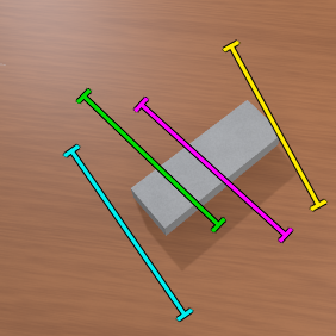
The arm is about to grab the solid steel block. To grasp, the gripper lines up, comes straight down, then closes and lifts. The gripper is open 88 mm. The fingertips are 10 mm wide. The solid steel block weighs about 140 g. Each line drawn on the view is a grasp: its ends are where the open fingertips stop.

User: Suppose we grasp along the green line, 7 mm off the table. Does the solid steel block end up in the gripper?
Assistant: Yes
